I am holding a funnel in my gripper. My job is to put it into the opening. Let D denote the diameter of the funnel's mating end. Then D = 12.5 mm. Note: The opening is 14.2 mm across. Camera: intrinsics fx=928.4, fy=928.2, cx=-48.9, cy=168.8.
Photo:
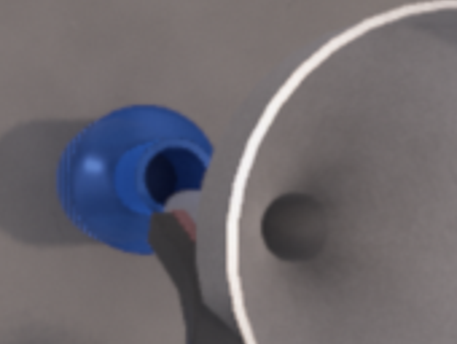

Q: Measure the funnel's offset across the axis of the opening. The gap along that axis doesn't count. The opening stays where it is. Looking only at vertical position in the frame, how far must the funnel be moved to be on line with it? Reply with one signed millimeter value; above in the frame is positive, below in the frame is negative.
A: +8.0 mm
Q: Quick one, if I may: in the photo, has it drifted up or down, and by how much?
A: Down, 8.0 mm
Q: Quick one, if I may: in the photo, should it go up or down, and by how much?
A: Up, 8.0 mm
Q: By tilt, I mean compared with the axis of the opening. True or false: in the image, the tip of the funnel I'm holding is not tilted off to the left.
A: False
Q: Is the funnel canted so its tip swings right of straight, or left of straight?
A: Left
